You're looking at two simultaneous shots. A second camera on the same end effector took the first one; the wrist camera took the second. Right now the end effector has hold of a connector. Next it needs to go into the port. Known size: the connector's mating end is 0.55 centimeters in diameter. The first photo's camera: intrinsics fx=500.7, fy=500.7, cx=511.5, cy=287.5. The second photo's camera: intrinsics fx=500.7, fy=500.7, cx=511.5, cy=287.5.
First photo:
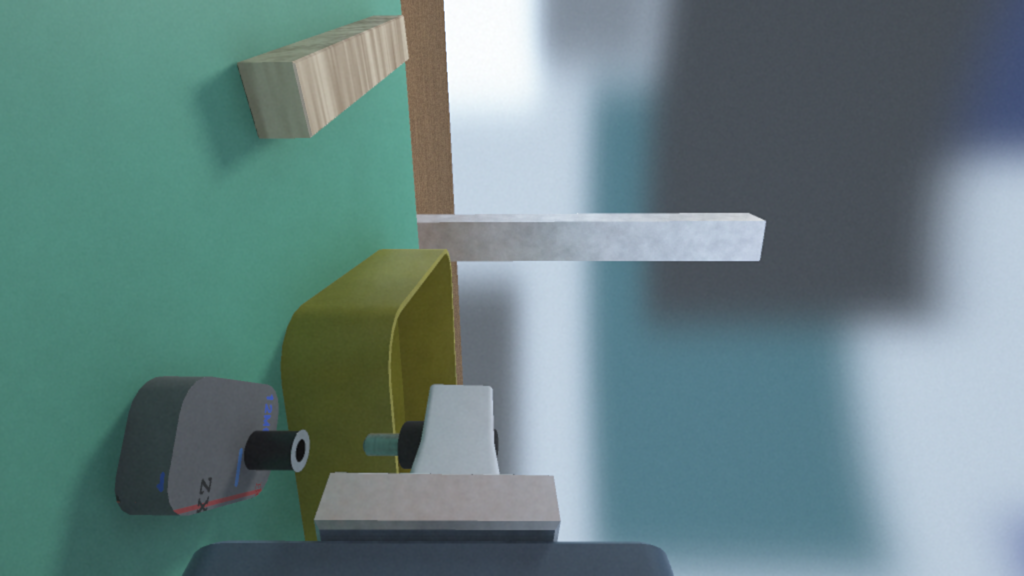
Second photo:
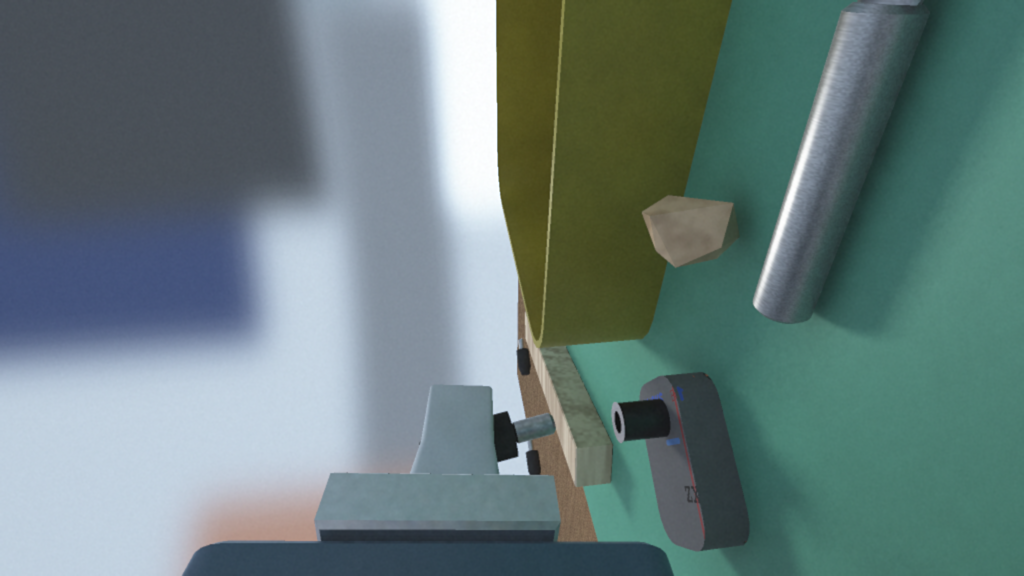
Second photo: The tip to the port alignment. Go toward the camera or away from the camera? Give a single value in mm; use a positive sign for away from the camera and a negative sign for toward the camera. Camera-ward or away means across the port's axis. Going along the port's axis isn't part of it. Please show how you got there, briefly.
The second photo: tip at (553, 422), port at (618, 422)
The first photo: tip at (366, 444), port at (300, 450)
Let g be the gap along the axis, d the offset away from the second photo's camera, and s the offset downward in the second photo
s ≈ -1.6 mm
In the second photo it looks 16.3 mm out along the axis: 0.96 g + 0.28 d = 16.3
In the first photo it looks -1.6 mm across the axis (down is positive): -1.0 d - 0.02 s = -1.6
Solving: g = 16.5 mm, d = 1.6 mm
=> -1.6

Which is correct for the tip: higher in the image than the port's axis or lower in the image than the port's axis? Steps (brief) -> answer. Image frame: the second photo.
Tip at (553, 422), port at (618, 422)
Gap along the axis ≈ 16.5 mm
Pushed straight in, it lands at (615, 416)
Its miss has a component of 6.3 px up in the image
Scale that way ≈ 3.99 px/mm
Offset = 6.3 / 3.99 = 1.6 mm
=> higher

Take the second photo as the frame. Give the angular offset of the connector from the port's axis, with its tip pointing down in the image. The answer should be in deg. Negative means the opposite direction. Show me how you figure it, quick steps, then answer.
Tip at (553, 422)
10 mm back along its center line: (516, 432)
If it were straight, that would be at (515, 426)
The difference has a component of 6.1 px down in the image
At about 4.05 px/mm, that's 6.1 / 4.05 = 1.5 mm
Its rear end leans asin(1.5 / 10) = 9° that way, so its tip points up in the image
=> -9
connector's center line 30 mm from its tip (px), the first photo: (478, 445)
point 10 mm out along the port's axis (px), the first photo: (338, 451)
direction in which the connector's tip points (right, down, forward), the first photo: [-0.98, 0.05, 0.18]
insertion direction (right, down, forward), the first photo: [-1.00, 0.00, 0.03]
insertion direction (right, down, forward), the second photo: [0.99, -0.07, 0.11]
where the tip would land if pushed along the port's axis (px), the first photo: (304, 444)
